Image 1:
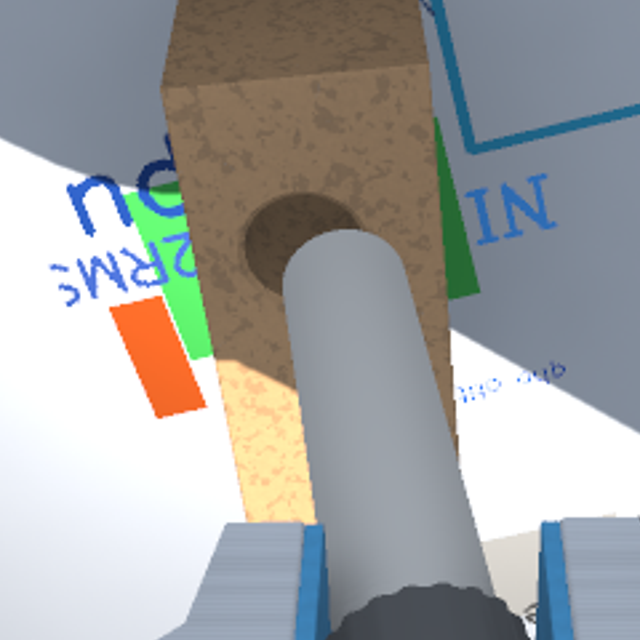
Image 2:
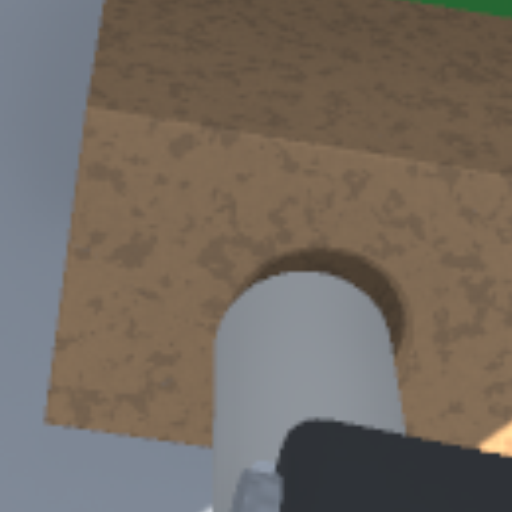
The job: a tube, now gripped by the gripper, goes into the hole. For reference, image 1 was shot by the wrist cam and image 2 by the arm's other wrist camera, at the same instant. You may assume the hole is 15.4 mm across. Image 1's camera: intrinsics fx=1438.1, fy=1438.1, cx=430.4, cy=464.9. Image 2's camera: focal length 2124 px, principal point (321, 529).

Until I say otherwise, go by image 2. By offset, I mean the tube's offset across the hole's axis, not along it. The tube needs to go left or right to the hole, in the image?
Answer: Right

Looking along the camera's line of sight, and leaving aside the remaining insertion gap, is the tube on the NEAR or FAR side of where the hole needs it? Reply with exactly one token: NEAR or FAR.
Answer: NEAR

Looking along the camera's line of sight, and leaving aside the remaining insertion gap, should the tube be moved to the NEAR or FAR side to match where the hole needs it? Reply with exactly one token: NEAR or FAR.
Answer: FAR

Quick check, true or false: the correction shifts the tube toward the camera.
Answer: False

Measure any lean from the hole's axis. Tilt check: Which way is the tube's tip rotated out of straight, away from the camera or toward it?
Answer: The tip is rotated 5° away from the camera.
